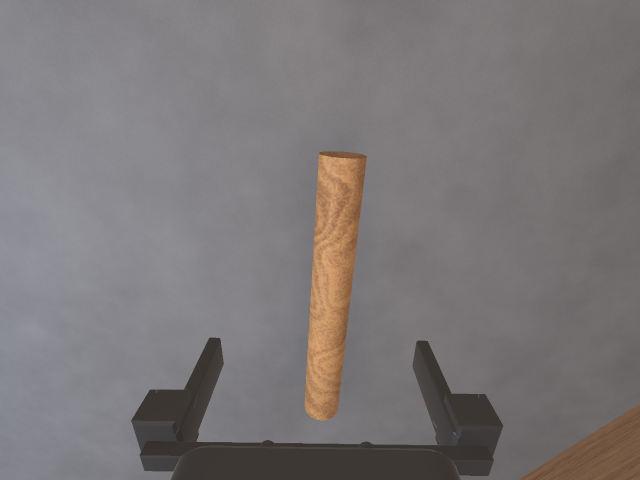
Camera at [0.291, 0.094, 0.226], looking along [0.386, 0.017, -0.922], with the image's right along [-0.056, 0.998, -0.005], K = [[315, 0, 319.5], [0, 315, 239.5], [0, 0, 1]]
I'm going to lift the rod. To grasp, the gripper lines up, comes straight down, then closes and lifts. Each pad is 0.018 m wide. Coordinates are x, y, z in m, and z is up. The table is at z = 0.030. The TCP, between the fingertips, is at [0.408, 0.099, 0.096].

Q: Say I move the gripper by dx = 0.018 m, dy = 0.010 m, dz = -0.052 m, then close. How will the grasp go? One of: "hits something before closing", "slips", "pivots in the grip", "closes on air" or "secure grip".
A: secure grip

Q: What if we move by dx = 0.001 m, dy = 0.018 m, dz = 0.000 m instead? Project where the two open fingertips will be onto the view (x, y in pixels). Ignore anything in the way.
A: [257, 352] and [446, 355]
